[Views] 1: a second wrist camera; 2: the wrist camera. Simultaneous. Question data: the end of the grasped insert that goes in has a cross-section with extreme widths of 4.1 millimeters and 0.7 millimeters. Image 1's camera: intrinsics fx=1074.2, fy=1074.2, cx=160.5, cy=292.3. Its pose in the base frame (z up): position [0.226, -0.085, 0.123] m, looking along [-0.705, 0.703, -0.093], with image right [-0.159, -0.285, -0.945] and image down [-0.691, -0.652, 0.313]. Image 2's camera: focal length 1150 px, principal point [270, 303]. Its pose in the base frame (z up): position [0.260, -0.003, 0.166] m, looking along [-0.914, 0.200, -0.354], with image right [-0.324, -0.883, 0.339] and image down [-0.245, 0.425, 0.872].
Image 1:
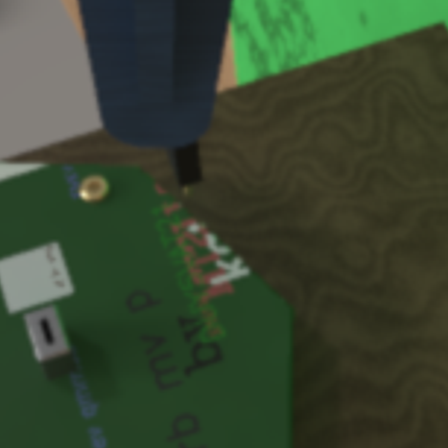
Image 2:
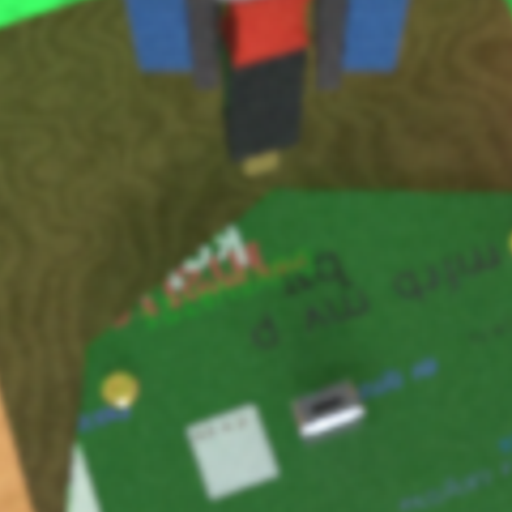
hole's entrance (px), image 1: [47, 331]
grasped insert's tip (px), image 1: [185, 184]
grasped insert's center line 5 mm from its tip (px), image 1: [182, 163]
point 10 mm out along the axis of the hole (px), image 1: [35, 299]
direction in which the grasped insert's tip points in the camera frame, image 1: [0.10, 0.41, 0.91]
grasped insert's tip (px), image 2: [261, 169]
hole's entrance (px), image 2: [327, 405]
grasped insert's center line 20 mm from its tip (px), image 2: [263, 82]
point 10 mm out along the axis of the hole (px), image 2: [326, 383]
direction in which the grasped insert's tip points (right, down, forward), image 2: [-0.02, 0.33, 0.94]
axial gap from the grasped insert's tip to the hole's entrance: 26.9 mm
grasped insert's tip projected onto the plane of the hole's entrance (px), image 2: [272, 258]
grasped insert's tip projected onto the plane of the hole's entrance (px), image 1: [194, 285]
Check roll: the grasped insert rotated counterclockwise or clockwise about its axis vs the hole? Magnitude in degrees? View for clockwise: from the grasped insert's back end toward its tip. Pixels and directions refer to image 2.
Unclear from this view: somewhere between 7° clockwise and 21° counterclockwise. A closer look or another angle would help.
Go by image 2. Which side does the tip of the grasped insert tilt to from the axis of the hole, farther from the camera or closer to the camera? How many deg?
2° farther
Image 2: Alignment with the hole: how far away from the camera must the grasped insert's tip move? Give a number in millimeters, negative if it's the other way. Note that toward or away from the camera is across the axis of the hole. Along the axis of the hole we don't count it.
-22.1
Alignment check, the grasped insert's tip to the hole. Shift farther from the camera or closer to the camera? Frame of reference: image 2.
closer
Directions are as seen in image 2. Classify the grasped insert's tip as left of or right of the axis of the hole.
left
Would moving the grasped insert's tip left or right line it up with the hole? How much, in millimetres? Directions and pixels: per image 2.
5.6 mm right
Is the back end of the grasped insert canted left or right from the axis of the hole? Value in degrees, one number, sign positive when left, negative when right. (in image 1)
2
